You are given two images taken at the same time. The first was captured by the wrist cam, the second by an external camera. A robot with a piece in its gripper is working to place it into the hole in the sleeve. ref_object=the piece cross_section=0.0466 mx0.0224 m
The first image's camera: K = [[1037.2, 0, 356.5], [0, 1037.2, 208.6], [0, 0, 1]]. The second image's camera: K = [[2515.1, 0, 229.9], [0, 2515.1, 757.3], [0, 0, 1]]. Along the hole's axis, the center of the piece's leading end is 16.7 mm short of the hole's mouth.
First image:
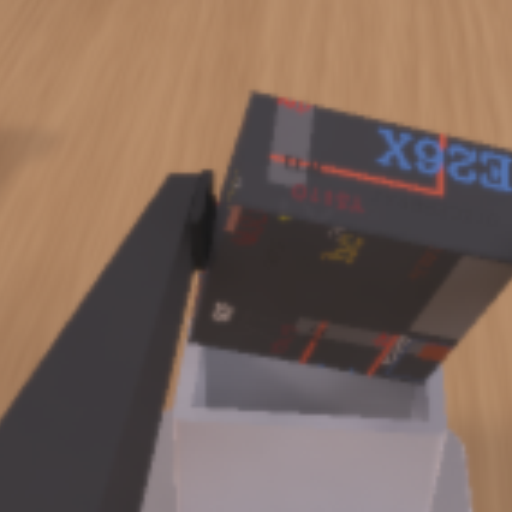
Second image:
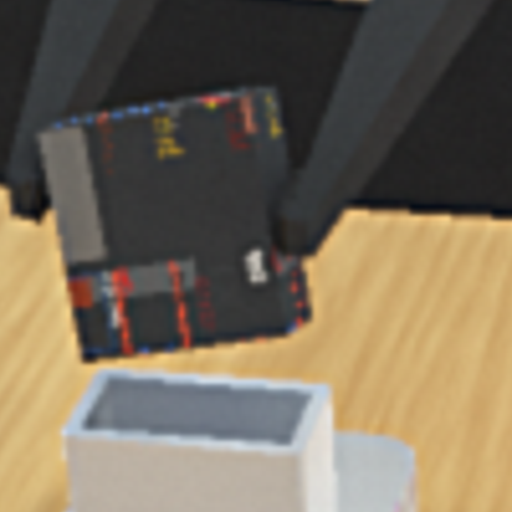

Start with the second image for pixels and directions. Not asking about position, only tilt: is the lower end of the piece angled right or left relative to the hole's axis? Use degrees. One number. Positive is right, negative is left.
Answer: 6
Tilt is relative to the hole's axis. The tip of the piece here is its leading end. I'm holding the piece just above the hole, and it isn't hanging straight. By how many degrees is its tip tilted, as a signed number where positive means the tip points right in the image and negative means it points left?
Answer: 6°
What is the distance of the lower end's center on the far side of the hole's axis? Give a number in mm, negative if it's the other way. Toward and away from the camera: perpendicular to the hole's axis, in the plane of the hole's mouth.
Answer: 0.0
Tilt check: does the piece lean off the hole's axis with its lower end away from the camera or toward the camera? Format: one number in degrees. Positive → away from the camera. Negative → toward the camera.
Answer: -21
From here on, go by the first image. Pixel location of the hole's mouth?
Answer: (313, 370)
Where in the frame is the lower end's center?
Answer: (312, 314)
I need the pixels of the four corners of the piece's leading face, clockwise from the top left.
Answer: (206, 246), (422, 288), (419, 383), (190, 342)
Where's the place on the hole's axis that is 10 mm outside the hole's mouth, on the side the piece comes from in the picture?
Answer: (316, 337)
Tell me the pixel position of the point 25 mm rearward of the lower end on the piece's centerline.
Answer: (345, 253)
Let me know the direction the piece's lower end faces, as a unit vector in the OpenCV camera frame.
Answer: [-0.27, 0.52, 0.81]
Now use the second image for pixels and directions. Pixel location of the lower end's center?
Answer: (198, 342)
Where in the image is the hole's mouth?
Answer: (197, 409)
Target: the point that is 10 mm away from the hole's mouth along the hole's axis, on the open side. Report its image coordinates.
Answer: (194, 369)
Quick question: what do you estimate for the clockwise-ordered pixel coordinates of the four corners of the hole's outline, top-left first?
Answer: (109, 376), (314, 391), (290, 445), (79, 428)
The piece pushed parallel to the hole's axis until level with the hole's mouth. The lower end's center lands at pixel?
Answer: (203, 409)
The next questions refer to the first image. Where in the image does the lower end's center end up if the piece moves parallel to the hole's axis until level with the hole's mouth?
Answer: (307, 372)
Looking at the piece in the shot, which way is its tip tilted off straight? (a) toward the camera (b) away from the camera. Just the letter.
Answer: b
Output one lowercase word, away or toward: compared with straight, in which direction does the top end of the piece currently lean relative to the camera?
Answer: toward
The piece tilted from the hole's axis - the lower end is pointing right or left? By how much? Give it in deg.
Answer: 12° left
